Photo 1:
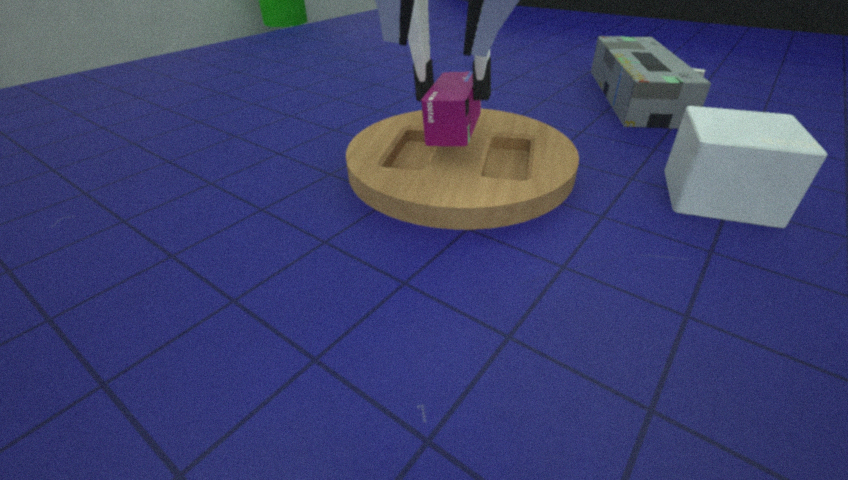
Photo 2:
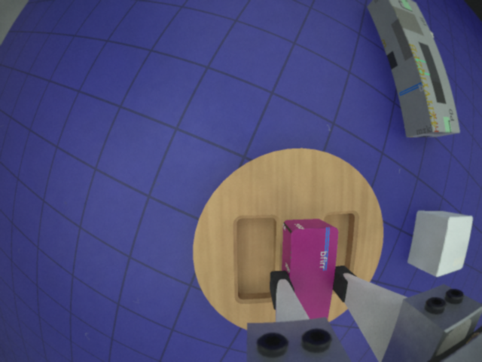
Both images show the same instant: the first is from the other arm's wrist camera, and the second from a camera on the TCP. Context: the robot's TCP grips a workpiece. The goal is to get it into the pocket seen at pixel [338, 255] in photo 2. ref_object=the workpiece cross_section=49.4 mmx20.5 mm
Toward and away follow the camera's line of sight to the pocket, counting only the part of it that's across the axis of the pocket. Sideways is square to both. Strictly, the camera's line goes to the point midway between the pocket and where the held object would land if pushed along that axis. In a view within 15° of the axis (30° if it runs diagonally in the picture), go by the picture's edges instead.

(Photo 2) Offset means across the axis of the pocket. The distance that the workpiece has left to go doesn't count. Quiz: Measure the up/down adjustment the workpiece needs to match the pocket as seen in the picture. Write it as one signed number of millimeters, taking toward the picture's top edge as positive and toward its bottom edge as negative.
+18 mm

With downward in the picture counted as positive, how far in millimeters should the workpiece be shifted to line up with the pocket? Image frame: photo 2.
-18 mm

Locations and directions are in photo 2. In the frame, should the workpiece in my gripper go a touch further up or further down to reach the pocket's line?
up

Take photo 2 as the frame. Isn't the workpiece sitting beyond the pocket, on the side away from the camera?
No

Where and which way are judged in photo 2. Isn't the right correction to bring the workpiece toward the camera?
No

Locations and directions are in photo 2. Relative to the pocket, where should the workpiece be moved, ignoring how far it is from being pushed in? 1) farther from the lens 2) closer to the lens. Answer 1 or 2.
1

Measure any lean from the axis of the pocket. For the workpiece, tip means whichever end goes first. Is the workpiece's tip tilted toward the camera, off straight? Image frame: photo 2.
No.

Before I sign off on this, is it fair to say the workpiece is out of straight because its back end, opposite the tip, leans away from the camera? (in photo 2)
No
